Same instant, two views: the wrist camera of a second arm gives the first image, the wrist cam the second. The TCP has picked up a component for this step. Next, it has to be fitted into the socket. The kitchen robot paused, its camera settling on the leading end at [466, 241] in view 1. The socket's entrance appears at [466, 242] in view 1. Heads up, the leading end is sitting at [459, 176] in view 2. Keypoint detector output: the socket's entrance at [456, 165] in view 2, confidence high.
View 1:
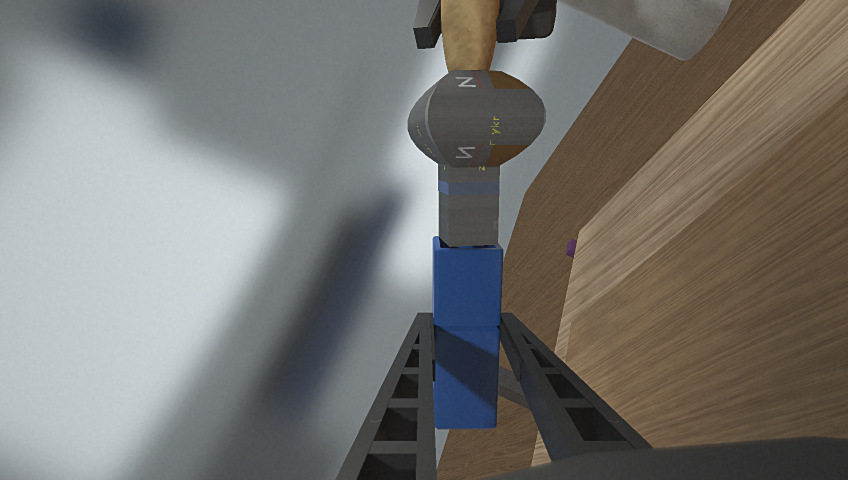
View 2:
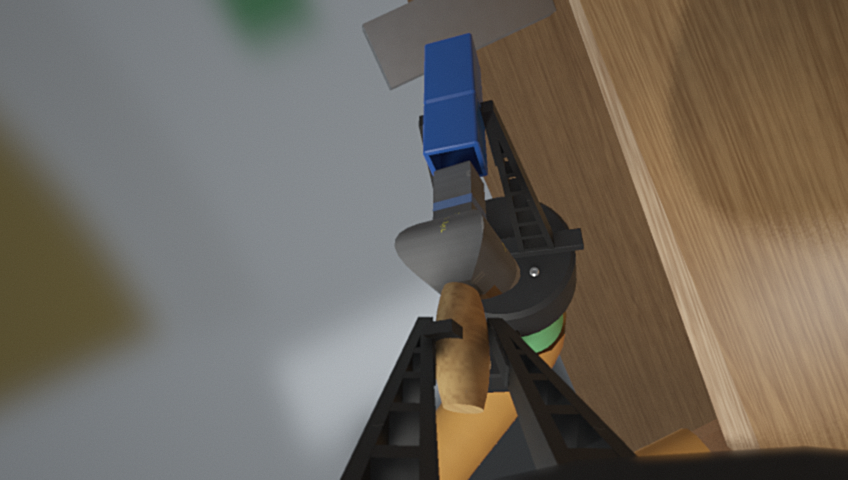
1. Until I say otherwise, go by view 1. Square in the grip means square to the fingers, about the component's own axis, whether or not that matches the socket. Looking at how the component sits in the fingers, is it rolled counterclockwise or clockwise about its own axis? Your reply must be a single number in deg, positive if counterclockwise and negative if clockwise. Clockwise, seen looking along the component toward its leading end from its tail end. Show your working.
Across its leading end, its midline runs from [444, 242] to [489, 240]
Square in the fingers, that would run from [444, 239] to [489, 242]
So it's rolled about 28° counterclockwise
Answer: 28
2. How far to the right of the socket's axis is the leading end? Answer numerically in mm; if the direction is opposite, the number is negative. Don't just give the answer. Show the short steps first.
Leading end at [466, 241], socket at [466, 242]
Gap along the axis ≈ 1.4 mm
Pushed straight in, it lands at [466, 245]
Its miss has a component of 0.9 px right
Scale that way ≈ 3.52 px/mm
Offset = 0.9 / 3.52 = 0.3 mm
Answer: 0.3
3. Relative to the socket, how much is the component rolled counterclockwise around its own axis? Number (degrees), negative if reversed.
10
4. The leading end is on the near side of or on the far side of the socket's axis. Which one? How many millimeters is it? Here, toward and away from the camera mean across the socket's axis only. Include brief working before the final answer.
View 1: leading end at [466, 241], socket at [466, 242]
View 2: leading end at [459, 176], socket at [456, 165]
Let g be the gap along the axis, d the offset away from view 1's camera, and s the offset to the right in view 1
s ≈ 0.3 mm
In view 1 it looks 0.3 mm out along the axis: 0.98 g + 0.21 d = 0.3
In view 2 it looks 4.0 mm out along the axis: 0.78 g - 0.62 d - 0.08 s = 4.0
Solving: g = 1.3 mm, d = -4.8 mm
Answer: near side, 4.8 mm
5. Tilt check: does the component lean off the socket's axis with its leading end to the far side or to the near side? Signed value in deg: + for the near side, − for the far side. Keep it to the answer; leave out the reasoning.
1
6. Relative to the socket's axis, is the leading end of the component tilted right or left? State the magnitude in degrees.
right, 1°
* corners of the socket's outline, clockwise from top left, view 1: [438, 236], [488, 236], [496, 248], [440, 248]
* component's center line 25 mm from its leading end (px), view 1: [467, 149]
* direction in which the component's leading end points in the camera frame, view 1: [0.01, 0.98, 0.20]
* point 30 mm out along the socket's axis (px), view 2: [458, 241]
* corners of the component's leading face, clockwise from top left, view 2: [434, 171], [469, 160], [482, 181], [450, 190]
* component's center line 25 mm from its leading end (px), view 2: [460, 238]
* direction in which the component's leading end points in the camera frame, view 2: [0.02, -0.87, 0.49]
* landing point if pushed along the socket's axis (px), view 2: [459, 173]
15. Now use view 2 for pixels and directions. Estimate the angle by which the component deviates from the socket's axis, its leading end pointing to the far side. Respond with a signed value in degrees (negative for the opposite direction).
1
